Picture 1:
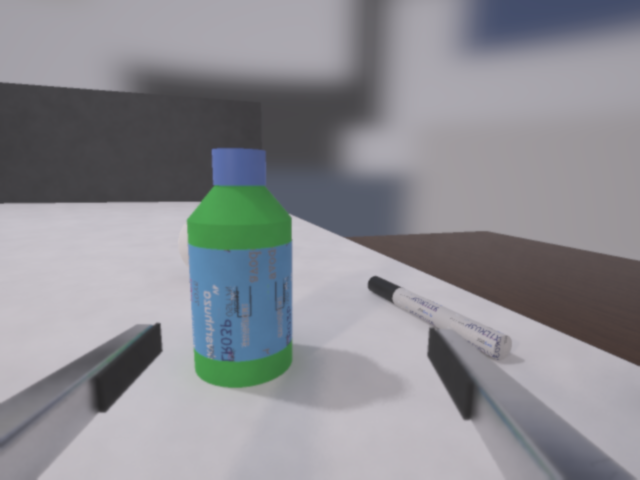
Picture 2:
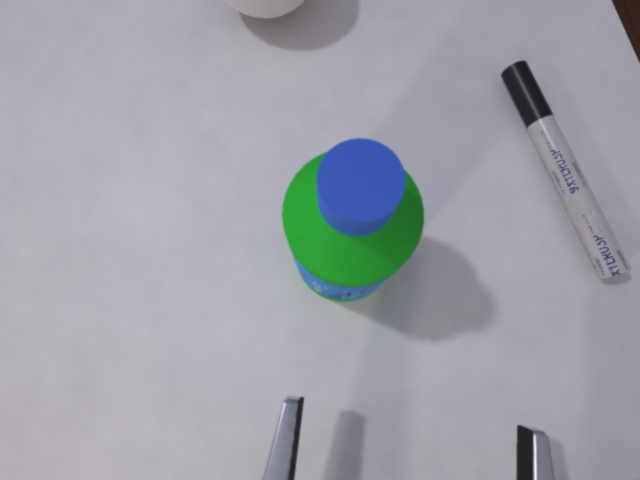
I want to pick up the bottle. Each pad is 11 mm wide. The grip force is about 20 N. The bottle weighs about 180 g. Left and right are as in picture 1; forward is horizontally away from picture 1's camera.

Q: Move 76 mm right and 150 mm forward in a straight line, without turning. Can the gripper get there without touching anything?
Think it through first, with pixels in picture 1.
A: Path of the gripper's tip: (294, 339) to (405, 252)
Height above the table: 51 mm to 51 mm
After 55 mm, a finger hits the bottle at (241, 286).
Answer: No
